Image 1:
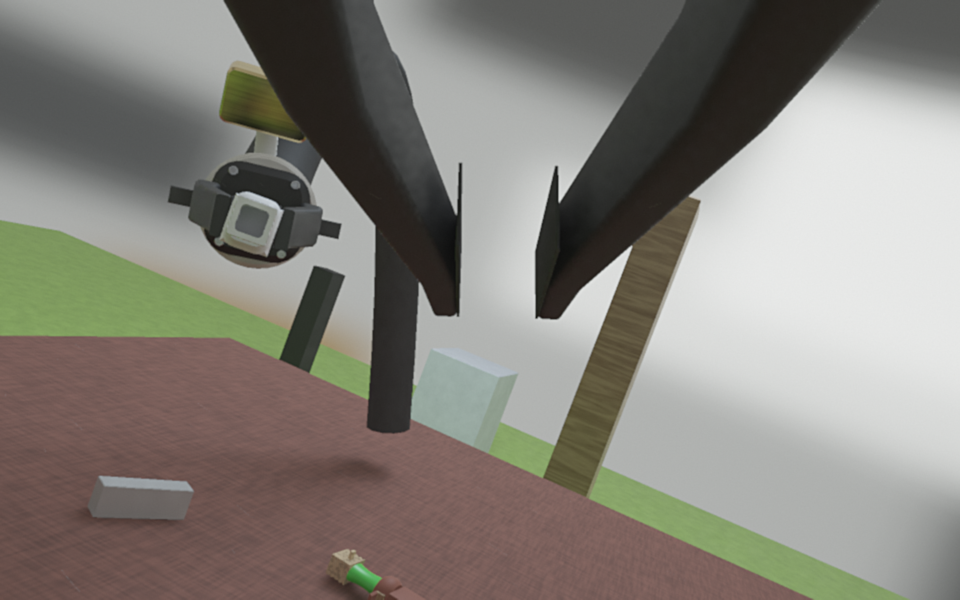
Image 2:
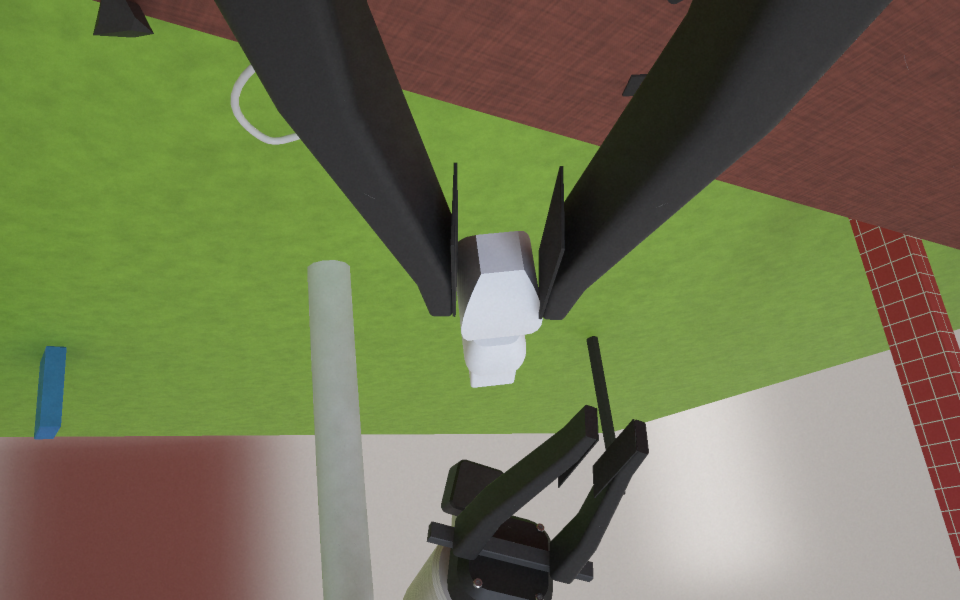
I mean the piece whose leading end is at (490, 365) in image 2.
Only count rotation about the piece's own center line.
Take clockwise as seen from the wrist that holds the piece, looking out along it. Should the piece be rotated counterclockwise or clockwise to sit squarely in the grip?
Clockwise

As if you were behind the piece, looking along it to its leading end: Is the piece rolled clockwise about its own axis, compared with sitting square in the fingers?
No

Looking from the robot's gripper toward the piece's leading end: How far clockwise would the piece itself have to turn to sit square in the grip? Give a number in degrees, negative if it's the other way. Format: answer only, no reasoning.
+8.0
